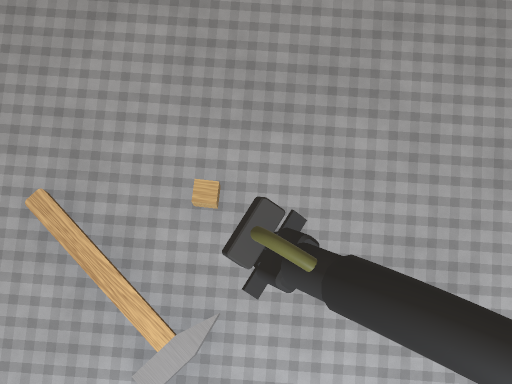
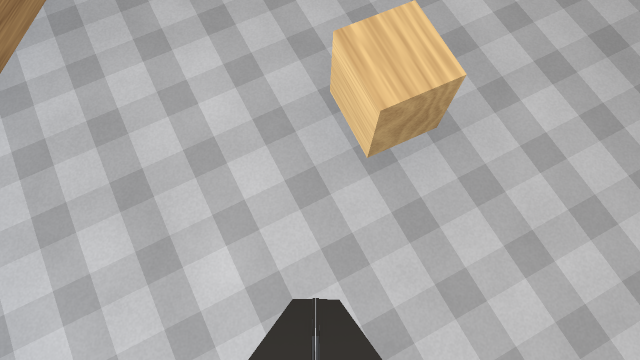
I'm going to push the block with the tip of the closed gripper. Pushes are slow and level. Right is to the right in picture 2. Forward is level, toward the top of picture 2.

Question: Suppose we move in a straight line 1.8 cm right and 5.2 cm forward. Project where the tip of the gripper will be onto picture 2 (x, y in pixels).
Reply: (376, 127)

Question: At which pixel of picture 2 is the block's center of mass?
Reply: (389, 83)

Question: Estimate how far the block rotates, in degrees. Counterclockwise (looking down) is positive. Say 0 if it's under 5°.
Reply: 0
